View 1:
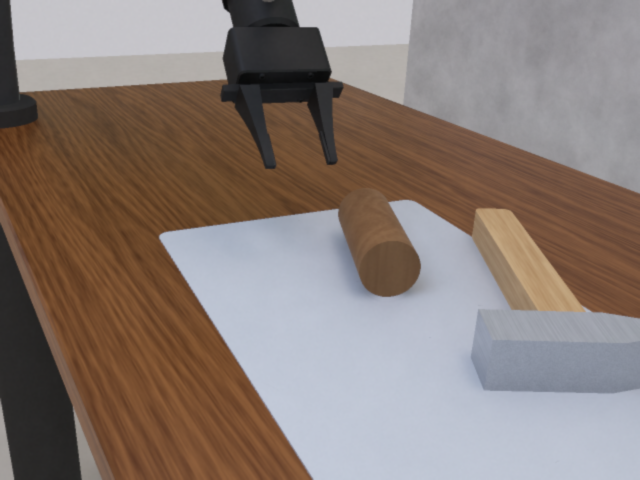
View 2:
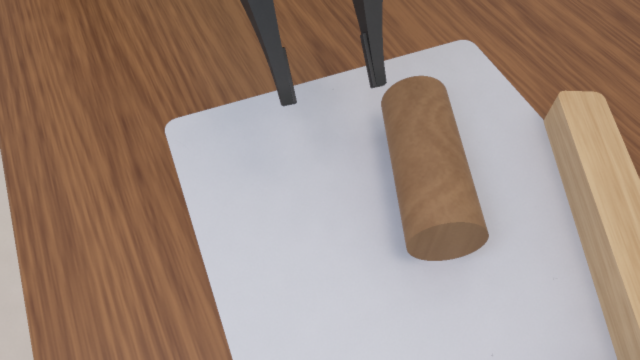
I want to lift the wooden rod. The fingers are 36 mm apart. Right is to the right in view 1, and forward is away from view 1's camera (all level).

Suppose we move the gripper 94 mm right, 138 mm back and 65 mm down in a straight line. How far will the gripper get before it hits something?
About 152 mm
